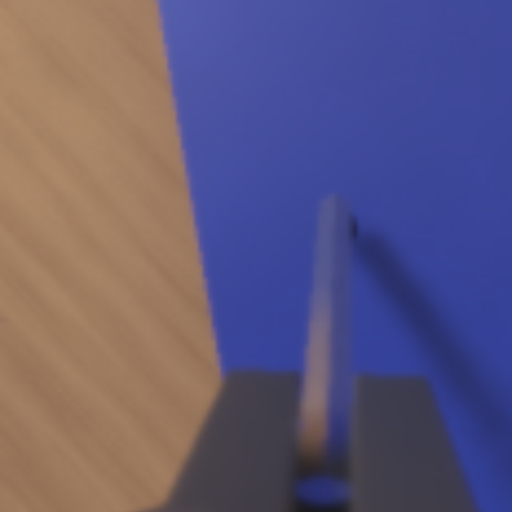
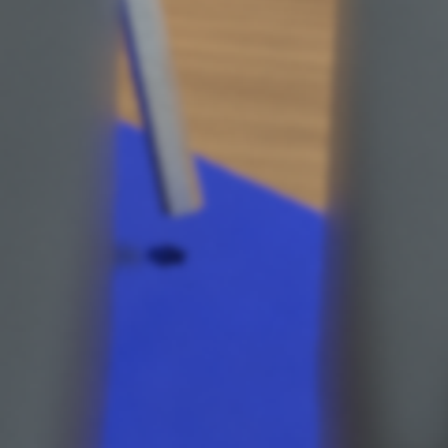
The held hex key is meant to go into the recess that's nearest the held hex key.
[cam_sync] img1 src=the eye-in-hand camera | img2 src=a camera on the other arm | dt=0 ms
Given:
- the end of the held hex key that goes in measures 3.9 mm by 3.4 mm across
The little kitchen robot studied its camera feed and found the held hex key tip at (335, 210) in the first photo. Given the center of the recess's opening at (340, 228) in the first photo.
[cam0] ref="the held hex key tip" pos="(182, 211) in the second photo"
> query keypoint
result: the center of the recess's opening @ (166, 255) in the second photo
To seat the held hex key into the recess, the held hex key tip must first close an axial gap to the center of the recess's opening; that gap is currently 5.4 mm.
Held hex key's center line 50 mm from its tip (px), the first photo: (328, 374)
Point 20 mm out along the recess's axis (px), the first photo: (329, 217)
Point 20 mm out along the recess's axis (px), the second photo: (174, 62)
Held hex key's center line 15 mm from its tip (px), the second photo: (148, 54)
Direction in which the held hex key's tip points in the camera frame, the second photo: [0.19, 0.94, 0.29]
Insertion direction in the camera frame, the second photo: [-0.06, 0.87, 0.49]
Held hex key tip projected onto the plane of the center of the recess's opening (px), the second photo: (180, 262)
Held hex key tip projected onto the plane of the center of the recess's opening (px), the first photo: (337, 213)
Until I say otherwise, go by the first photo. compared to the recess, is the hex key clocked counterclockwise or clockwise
clockwise
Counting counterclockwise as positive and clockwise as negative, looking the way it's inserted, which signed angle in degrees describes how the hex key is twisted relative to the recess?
-12.9°
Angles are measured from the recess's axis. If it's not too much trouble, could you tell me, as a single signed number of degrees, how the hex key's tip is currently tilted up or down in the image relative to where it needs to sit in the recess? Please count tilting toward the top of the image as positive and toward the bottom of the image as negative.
+18.6°
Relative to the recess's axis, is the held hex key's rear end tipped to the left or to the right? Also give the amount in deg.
Right, 2.6°
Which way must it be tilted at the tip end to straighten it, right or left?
right
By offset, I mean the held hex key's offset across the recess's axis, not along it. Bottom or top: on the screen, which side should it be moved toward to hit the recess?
bottom
